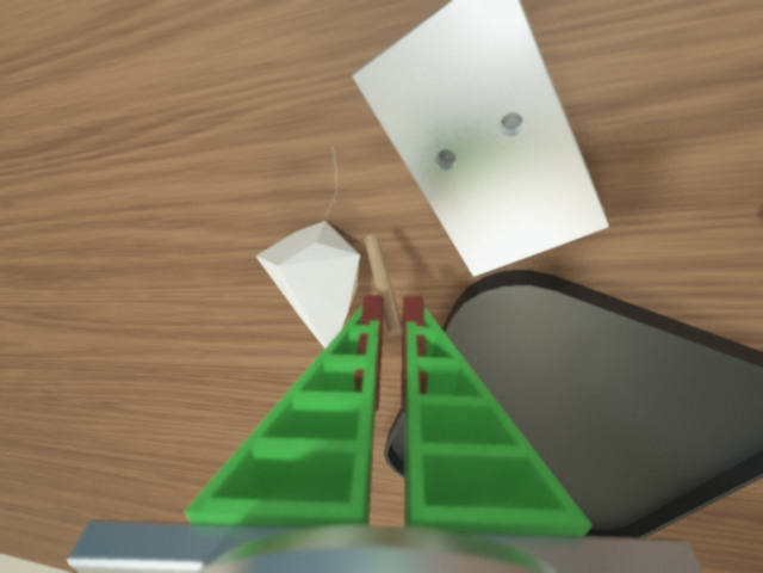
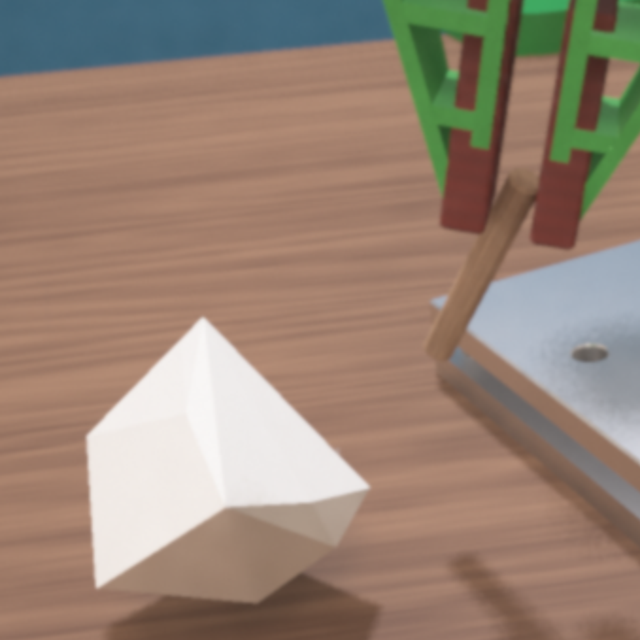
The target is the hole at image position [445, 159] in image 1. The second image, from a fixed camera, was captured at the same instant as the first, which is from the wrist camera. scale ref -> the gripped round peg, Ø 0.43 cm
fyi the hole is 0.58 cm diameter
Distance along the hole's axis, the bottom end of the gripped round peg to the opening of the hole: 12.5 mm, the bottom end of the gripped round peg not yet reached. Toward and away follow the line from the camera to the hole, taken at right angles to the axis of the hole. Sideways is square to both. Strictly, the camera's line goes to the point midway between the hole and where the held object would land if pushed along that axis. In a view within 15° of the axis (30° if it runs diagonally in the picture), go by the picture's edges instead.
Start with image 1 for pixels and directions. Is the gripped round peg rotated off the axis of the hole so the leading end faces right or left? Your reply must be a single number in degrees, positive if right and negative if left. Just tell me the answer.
-32
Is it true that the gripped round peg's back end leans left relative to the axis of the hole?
no
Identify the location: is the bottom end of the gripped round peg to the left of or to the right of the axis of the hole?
left
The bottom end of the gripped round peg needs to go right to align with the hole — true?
yes
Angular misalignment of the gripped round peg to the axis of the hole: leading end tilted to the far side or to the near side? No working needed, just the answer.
near side
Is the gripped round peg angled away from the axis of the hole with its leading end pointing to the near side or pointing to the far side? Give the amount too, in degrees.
near side, 11°
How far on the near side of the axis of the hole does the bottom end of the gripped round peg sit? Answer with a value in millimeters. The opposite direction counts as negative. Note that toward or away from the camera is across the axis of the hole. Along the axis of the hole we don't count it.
-28.2
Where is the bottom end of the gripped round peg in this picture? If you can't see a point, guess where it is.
(371, 237)
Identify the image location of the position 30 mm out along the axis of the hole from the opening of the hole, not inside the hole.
(430, 204)
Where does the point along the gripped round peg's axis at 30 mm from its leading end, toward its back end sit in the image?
(392, 320)
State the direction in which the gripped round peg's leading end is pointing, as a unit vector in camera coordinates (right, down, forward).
[-0.23, -0.82, 0.52]
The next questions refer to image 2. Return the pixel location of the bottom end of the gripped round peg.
(437, 350)
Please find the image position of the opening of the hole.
(589, 353)
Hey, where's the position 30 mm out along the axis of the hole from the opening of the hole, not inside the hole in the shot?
(583, 170)
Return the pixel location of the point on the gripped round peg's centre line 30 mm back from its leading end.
(514, 202)
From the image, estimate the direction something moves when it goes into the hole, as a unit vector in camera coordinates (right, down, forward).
[0.06, 0.87, 0.48]
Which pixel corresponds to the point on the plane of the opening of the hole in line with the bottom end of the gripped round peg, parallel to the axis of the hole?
(445, 427)
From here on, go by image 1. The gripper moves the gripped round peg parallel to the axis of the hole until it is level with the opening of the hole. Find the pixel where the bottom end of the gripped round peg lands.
(380, 219)
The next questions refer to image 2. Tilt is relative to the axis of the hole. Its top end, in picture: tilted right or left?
right
